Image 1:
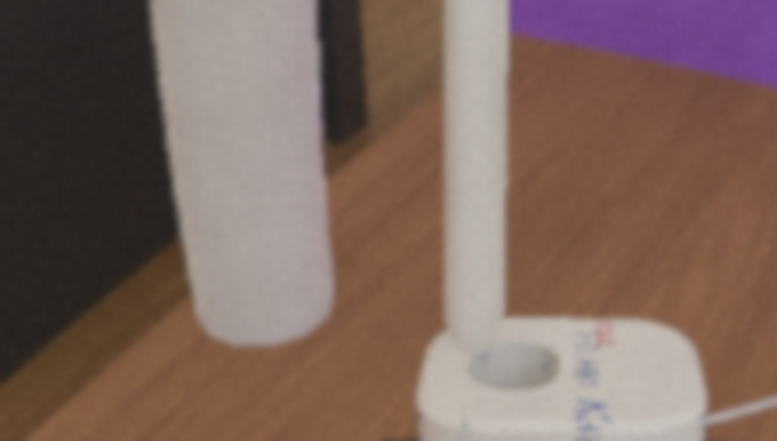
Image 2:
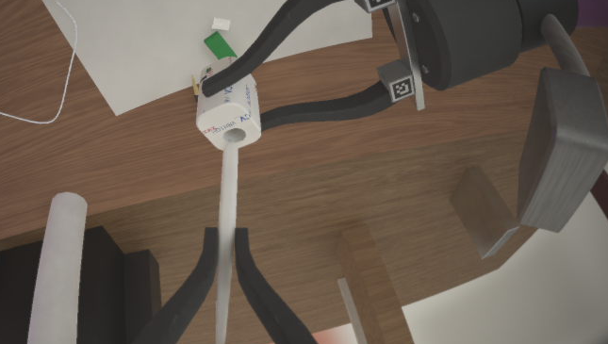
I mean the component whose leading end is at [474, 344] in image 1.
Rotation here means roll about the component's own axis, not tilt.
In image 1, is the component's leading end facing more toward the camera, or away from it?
away
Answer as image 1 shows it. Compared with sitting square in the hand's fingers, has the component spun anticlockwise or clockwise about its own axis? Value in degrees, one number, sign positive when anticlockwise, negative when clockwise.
8
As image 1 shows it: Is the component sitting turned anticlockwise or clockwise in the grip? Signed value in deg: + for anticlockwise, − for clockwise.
8
